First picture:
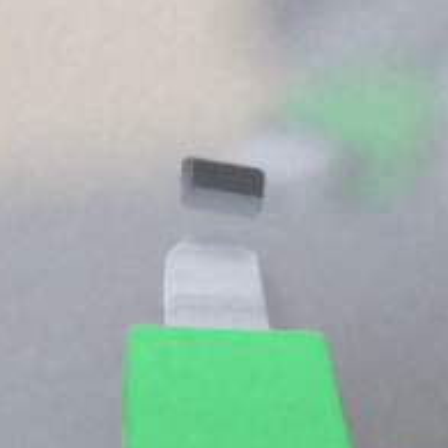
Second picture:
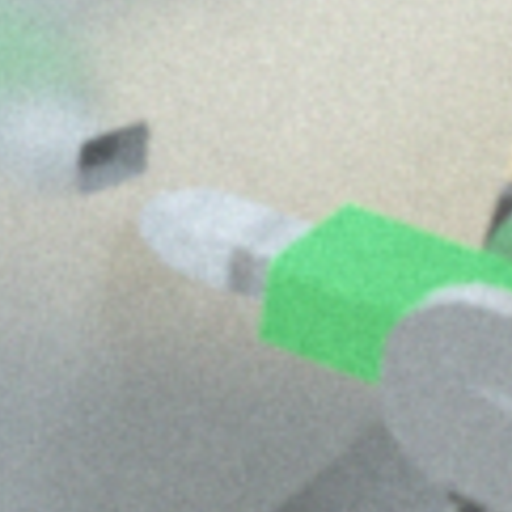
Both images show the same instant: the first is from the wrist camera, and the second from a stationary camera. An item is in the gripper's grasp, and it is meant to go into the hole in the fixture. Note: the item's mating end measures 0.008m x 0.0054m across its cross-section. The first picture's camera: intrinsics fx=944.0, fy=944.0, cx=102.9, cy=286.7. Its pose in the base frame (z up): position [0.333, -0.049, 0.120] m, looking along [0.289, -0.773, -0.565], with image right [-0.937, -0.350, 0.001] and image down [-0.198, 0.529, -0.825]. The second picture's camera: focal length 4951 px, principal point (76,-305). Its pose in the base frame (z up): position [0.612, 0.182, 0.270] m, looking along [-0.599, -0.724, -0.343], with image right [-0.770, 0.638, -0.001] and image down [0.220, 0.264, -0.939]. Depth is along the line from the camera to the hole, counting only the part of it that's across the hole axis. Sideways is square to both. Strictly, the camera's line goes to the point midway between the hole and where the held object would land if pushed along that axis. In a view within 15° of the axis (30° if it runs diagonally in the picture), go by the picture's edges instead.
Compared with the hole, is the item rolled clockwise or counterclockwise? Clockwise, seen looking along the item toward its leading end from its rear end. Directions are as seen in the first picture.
Clockwise
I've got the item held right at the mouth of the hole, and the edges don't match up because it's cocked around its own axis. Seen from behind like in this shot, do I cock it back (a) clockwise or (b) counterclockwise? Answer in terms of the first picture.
b
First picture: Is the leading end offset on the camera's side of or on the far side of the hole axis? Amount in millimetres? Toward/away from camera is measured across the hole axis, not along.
Far side, 3.3 mm
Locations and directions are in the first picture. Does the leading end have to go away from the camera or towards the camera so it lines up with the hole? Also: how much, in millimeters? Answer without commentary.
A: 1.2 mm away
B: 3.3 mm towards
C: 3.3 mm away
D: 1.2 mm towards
B
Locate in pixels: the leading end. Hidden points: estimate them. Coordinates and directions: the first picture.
(206,245)
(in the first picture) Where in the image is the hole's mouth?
(221,188)
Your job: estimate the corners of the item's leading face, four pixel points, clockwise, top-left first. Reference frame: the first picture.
(187,233), (228,235), (224,256), (184,255)
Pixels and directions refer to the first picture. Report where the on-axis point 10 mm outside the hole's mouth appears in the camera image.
(192,238)
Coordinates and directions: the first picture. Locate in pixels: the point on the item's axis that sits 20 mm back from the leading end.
(224,403)
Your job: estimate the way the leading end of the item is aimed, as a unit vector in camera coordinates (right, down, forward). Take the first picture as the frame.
[0.01, -0.66, 0.75]
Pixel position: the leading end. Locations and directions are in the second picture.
(150,212)
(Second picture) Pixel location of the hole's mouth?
(114,158)
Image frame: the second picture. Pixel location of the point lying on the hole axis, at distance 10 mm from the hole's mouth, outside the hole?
(186,195)
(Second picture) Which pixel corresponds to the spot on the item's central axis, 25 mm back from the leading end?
(396,304)
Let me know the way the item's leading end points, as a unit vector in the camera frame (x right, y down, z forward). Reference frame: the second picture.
[-0.86, -0.28, 0.43]
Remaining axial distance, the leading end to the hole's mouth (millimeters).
5.0 mm
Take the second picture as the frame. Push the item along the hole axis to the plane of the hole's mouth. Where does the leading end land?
(114,193)
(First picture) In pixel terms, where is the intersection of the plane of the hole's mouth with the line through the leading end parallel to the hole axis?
(219,220)
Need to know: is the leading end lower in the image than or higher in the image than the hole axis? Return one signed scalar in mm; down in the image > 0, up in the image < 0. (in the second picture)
2.8
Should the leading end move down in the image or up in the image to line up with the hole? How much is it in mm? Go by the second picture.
Up, 2.8 mm
